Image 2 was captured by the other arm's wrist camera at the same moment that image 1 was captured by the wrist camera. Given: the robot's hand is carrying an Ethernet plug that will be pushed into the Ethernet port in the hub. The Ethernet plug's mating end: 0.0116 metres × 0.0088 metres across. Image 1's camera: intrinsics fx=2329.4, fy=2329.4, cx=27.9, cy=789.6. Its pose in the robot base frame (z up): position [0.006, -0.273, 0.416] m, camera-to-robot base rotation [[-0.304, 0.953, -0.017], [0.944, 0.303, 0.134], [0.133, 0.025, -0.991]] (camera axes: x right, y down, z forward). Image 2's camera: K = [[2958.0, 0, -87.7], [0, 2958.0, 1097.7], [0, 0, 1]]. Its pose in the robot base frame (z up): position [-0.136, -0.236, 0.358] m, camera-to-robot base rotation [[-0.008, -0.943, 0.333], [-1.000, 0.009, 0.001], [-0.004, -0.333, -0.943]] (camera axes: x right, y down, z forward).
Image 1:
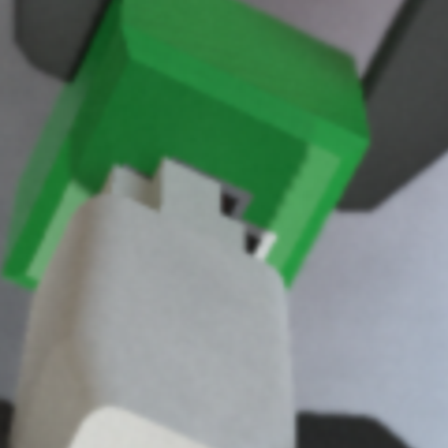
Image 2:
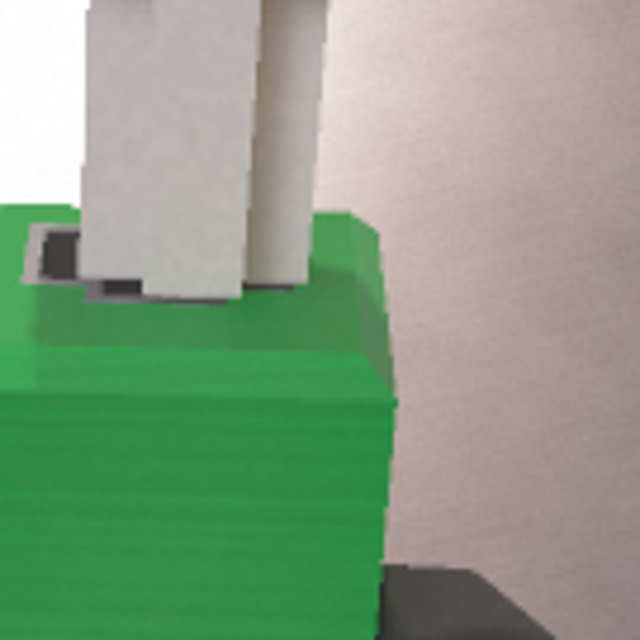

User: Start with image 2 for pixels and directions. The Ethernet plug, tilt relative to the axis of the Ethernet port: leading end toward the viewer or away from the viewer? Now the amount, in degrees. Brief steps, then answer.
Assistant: If it were straight, the Ethernet plug would be seen about 70° from end-on
It's seen about 70° from end-on
Its rear end leans 70 - 70 = 0°
So: 0°
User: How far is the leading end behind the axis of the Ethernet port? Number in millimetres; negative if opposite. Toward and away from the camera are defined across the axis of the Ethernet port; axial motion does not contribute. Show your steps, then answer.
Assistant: Image 2: leading end at (192, 260), Ethernet port at (158, 257)
Image 1: leading end at (161, 229), Ethernet port at (176, 246)
Let g be the gap along the axis, d the offset away from image 2's camera, and s the offset to the right in image 2
s ≈ 1.8 mm
In image 2 it looks -0.1 mm out along the axis: 0.94 g + 0.35 d = -0.1
In image 1 it looks -1.4 mm out along the axis: 0.36 g + 0.85 d - 0.39 s = -1.4
Solving: g = 0.2 mm, d = -0.9 mm
So: -0.9
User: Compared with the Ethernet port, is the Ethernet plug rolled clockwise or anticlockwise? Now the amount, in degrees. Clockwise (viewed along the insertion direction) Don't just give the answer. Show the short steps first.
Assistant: Across its leading end, its midline runs from (80, 257) to (305, 263)
Matched to the Ethernet port, that would run from (80, 257) to (305, 263)
So it's rolled about 0°
So: 0°
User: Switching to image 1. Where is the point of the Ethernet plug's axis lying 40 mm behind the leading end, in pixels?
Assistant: (151, 440)
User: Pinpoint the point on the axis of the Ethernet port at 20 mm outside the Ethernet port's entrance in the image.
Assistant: (174, 344)
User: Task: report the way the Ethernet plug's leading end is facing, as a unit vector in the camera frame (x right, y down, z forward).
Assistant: [0.07, -0.55, 0.83]
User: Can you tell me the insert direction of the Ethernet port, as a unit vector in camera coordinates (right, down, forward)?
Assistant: [0.06, -0.56, 0.83]
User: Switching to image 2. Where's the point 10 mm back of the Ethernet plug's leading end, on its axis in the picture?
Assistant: (203, 65)
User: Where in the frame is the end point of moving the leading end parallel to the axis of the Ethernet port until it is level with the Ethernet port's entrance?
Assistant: (192, 264)
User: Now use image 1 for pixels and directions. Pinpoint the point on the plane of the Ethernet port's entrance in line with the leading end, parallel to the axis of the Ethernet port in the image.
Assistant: (161, 228)
